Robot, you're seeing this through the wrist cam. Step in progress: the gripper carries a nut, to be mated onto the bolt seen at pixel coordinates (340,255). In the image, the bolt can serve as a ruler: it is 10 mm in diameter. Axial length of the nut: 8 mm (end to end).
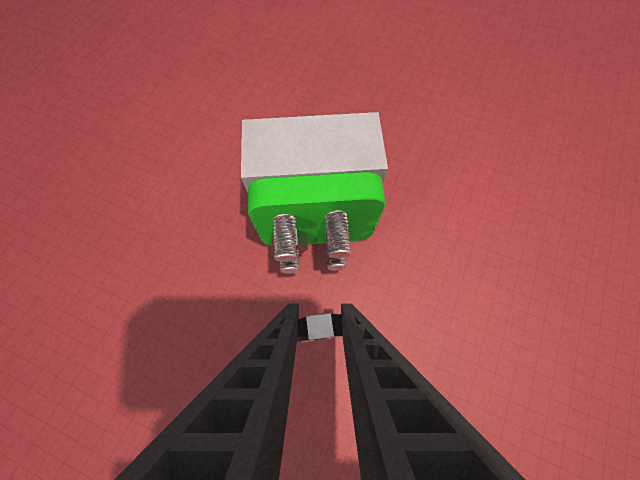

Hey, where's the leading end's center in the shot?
[318, 317]
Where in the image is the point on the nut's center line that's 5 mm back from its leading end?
[320, 329]
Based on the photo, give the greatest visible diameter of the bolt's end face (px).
22 px
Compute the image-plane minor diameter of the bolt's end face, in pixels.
7 px
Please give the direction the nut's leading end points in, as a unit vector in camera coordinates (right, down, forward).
[-0.13, -0.93, 0.35]
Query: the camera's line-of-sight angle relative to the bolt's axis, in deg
73 degrees
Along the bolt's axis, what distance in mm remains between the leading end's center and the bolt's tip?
25.1 mm
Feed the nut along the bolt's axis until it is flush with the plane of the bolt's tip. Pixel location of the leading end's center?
[314, 257]
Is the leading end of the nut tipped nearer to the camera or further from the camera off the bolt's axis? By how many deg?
0 degrees
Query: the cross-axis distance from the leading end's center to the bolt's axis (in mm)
10.9 mm
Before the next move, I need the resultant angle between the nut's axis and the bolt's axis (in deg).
4 degrees
